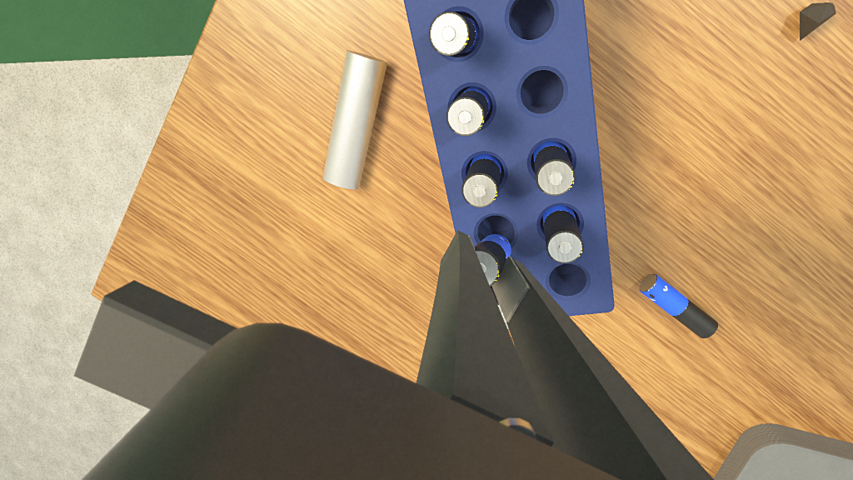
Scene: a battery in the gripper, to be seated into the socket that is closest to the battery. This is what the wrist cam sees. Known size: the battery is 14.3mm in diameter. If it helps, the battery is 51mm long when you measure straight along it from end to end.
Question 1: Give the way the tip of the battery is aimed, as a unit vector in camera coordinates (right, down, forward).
[0.25, -0.12, 0.96]

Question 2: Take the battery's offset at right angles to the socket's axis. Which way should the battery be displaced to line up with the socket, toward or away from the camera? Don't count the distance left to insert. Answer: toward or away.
toward

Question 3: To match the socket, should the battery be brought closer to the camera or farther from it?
Closer

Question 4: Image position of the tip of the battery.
(495, 249)

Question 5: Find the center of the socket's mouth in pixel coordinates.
(495, 234)

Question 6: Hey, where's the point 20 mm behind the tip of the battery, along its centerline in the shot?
(489, 256)

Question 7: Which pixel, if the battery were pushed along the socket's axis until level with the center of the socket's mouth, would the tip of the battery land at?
(496, 242)

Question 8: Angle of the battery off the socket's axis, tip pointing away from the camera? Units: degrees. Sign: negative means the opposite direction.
16

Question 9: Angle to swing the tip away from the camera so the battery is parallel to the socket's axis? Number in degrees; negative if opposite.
-16

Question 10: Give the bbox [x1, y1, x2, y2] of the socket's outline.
[477, 216, 514, 250]

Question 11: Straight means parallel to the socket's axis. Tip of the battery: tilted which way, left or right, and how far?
5° to the right

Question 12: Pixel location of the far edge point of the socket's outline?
(493, 250)
